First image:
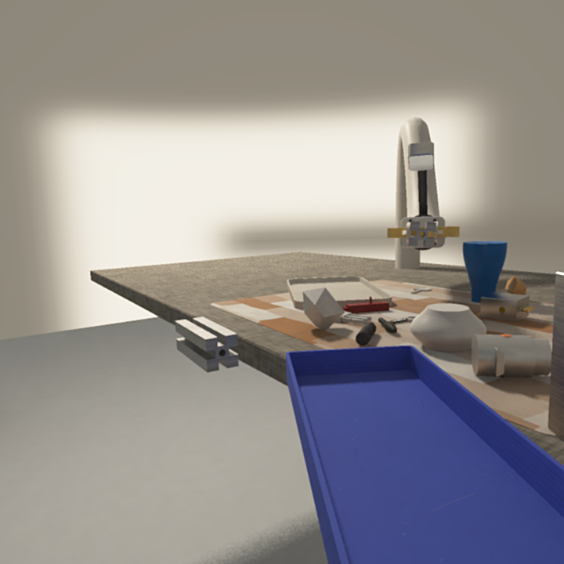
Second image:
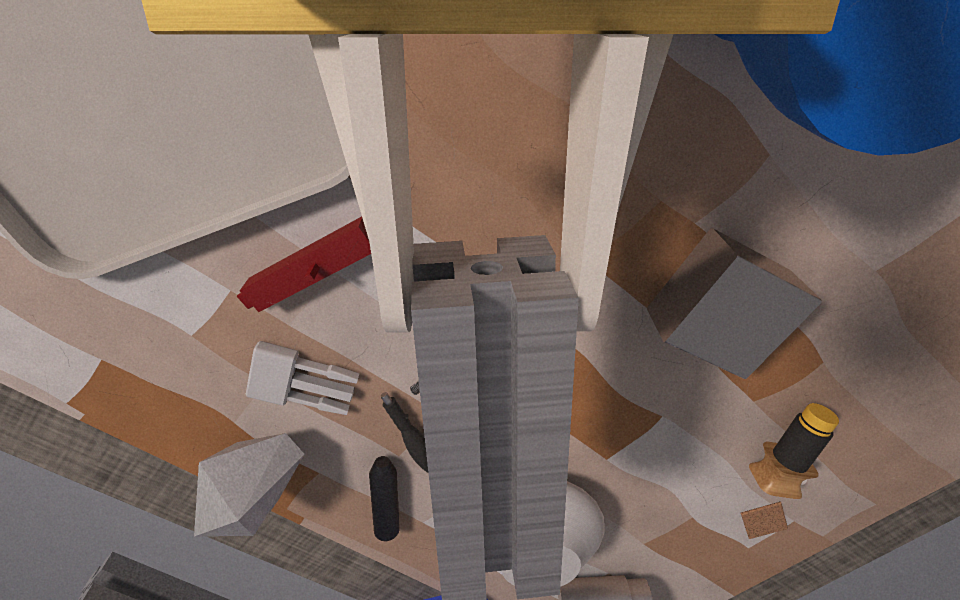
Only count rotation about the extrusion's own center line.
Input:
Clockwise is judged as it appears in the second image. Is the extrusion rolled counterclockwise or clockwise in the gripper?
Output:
Counterclockwise

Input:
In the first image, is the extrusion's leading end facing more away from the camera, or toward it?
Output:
Toward
